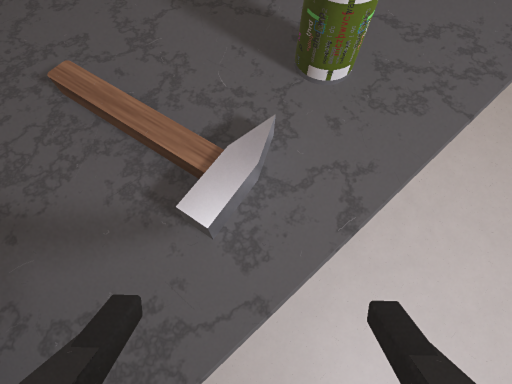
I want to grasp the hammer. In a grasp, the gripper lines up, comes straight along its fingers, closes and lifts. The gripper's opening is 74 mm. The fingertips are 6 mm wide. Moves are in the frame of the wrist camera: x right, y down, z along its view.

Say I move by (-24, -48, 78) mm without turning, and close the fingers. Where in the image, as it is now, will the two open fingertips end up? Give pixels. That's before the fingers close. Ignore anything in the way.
(156, 175) and (277, 178)

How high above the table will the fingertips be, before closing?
30 mm

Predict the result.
The fingers miss it, and close on air.

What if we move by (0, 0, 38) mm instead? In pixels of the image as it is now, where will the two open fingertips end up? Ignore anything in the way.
(175, 272) and (334, 276)

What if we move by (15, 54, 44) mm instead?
(210, 379) and (362, 382)
